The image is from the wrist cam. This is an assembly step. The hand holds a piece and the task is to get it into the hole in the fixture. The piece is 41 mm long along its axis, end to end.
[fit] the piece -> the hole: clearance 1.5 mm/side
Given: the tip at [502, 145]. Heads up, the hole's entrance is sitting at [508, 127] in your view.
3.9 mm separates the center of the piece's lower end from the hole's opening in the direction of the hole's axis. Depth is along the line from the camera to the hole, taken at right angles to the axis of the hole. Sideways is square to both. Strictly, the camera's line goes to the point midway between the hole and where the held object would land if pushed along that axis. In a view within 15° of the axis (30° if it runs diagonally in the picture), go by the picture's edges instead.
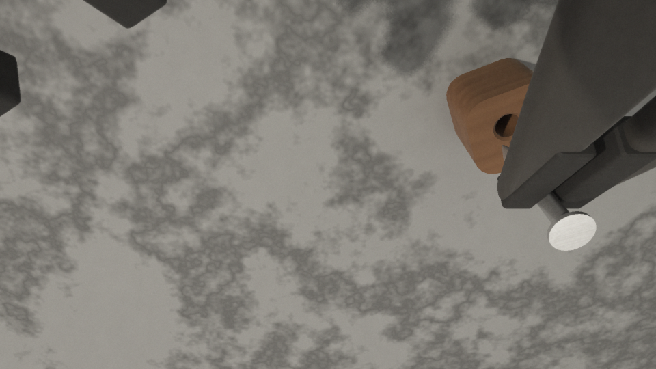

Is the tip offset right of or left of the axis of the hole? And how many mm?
4.5 mm left
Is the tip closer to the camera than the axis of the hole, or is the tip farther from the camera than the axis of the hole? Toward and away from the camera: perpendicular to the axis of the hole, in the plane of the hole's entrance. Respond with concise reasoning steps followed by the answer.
Tip at [502, 145], hole at [508, 127]
Gap along the axis ≈ 3.9 mm
Pushed straight in, it lands at [497, 139]
Its miss has a component of 3.4 px farther from the camera
Scale that way ≈ 2.89 px/mm
Offset = 3.4 / 2.89 = 1.2 mm
So: Farther
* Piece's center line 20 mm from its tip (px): [531, 181]
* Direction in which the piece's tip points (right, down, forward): [-0.02, -0.52, 0.85]
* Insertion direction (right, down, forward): [-0.03, -0.53, 0.85]
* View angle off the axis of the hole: 34 degrees
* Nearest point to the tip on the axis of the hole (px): [514, 132]
